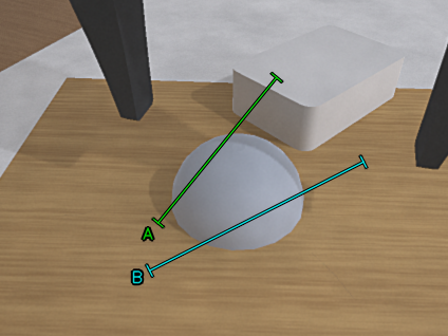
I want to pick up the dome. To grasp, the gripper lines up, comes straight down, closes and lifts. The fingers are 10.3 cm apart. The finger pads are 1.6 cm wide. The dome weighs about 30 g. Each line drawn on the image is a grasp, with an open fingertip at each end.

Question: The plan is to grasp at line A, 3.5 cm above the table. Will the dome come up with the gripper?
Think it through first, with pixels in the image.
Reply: Open fingertips: (158, 222) and (276, 77)
Way in: clear.
Between the pads: nothing. They close 0.6 cm short of it.
Answer: No
